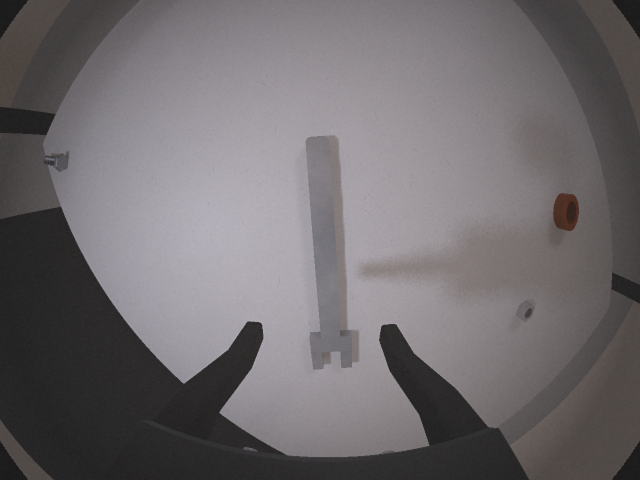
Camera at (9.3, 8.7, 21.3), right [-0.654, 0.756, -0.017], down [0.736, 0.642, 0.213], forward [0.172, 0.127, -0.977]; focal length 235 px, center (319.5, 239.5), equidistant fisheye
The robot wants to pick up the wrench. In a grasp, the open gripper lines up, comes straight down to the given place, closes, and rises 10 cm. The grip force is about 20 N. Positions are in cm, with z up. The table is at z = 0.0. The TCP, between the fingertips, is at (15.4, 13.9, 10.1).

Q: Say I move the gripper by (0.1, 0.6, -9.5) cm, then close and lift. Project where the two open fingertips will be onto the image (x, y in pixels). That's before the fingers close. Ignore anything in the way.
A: (291, 279) and (362, 280)

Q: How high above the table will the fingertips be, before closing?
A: 0.6 cm

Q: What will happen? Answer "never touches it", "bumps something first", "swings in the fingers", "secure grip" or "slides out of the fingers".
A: secure grip

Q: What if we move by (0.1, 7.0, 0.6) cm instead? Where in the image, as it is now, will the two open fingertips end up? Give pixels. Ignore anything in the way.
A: (348, 393) and (442, 383)

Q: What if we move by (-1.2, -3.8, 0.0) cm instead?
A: (221, 276) and (346, 281)

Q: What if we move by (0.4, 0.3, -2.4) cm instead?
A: (271, 317) and (371, 319)

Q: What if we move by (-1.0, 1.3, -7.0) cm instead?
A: (301, 286) and (381, 287)

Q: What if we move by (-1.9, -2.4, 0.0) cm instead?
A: (247, 283) and (375, 286)

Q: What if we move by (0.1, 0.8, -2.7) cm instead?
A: (280, 317) and (378, 319)

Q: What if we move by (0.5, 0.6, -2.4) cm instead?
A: (273, 321) and (373, 323)

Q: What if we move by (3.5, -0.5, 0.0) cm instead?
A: (228, 356) and (333, 364)
